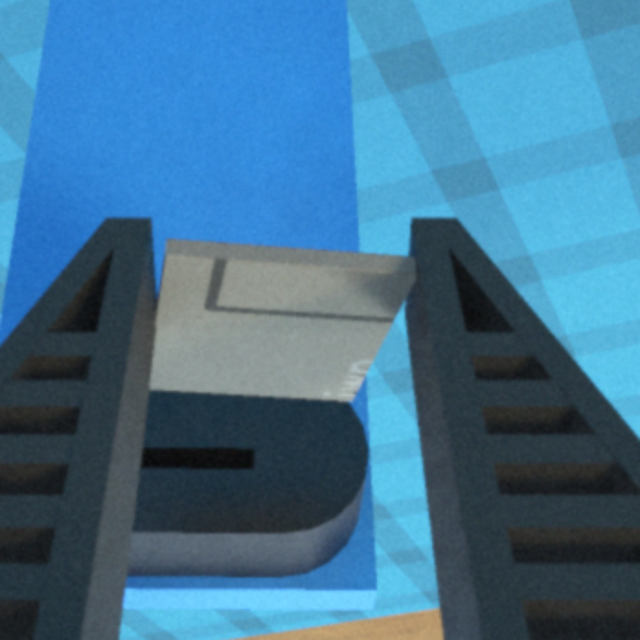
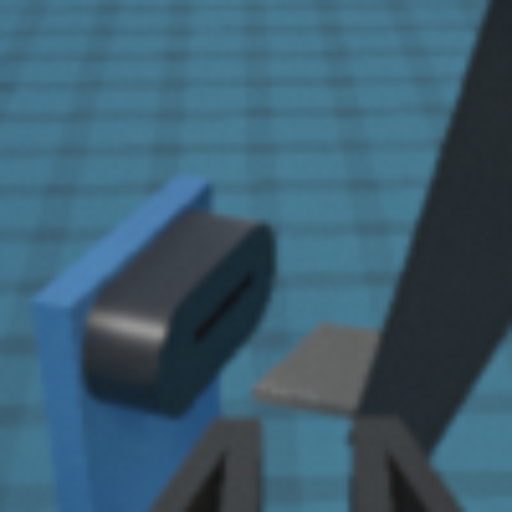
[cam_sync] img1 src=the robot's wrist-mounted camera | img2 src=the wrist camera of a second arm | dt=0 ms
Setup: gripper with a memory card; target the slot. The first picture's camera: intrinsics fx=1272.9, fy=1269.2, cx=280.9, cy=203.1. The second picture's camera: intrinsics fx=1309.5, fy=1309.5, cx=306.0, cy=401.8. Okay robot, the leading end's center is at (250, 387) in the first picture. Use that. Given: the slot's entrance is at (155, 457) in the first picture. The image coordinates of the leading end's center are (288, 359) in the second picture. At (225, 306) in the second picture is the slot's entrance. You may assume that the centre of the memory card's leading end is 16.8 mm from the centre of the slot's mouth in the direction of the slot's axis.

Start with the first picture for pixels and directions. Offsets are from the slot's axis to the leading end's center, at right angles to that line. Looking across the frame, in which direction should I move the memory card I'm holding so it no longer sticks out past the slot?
To the left.

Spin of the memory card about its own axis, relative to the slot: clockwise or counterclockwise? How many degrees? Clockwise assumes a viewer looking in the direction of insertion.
Counterclockwise, 0.4°

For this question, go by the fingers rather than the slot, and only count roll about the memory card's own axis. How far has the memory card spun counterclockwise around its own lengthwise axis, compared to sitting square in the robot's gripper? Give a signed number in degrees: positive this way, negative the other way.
0.0

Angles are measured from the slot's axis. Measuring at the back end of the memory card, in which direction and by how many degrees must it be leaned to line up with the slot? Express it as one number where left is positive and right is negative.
+6.5°

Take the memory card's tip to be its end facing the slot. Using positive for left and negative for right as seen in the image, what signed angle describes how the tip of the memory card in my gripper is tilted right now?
6.5°

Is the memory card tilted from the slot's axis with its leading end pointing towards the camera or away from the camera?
Away

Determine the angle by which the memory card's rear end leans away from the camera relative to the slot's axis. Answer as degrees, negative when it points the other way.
-7.4

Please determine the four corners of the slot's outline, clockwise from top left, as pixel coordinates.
(57, 446), (254, 448), (254, 469), (54, 467)

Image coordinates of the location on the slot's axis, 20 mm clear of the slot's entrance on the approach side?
(146, 377)

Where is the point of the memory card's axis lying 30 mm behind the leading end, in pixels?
(290, 265)

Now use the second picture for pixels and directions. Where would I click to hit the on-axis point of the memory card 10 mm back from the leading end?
(340, 369)

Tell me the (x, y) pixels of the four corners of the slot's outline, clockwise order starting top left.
(253, 268), (253, 282), (195, 346), (194, 331)

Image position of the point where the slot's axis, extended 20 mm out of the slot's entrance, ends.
(330, 327)

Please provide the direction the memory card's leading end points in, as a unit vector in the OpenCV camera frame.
[-0.87, -0.16, 0.46]

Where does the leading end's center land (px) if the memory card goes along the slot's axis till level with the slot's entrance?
(197, 340)

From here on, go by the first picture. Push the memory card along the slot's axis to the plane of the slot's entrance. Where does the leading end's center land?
(249, 453)

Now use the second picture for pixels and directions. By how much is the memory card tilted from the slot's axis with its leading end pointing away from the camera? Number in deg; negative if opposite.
9.7

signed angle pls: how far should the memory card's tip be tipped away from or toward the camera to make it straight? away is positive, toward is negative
-9.7°
